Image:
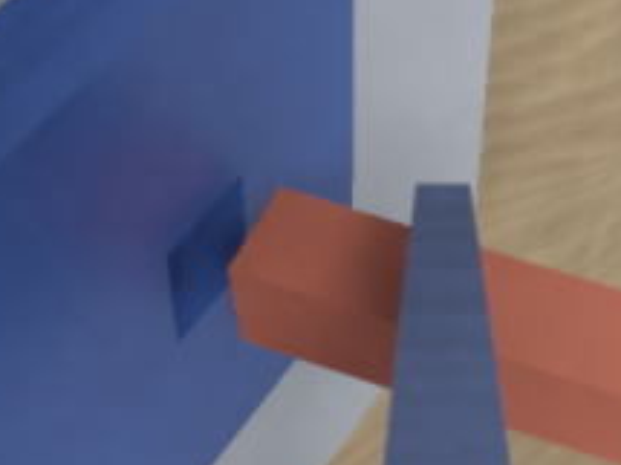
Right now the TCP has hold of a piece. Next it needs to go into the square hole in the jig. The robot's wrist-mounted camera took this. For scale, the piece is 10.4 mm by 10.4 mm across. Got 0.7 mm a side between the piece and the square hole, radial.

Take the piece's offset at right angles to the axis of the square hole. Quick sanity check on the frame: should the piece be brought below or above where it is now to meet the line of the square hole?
Below
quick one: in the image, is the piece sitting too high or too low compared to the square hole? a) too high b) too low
a
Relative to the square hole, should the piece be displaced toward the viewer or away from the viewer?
Toward the viewer
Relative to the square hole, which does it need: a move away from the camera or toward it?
toward
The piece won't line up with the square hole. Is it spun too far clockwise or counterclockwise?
It's spun 5° too far counterclockwise.
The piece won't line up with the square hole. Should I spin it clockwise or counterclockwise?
Spin it 5° clockwise.
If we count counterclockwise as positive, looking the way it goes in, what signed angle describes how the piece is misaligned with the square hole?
5°
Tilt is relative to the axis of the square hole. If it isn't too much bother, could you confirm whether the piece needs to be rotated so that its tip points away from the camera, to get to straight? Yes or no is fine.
Yes
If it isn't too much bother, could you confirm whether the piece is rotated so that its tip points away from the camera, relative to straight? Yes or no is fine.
No
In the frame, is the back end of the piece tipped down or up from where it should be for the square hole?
up
